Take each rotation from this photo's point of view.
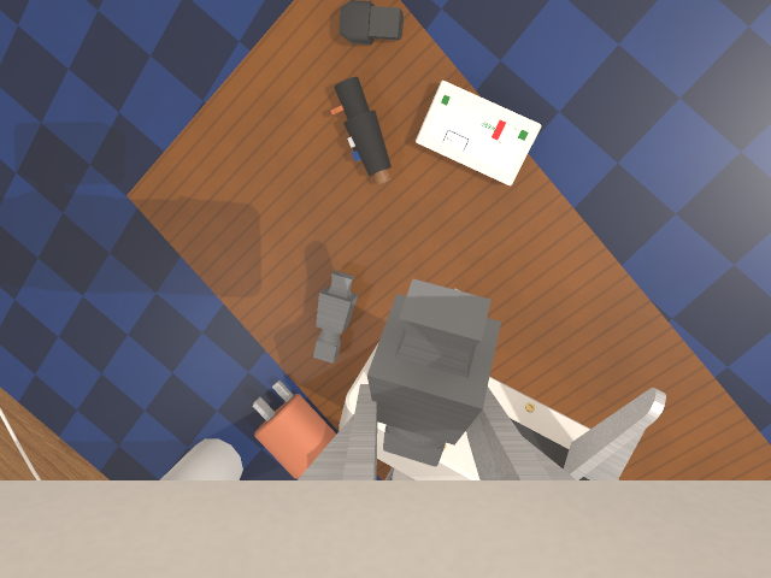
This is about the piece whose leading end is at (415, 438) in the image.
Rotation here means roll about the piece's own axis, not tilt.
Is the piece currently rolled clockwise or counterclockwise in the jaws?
clockwise
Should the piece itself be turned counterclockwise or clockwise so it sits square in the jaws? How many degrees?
counterclockwise, 17 deg
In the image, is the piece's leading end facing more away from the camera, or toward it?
away
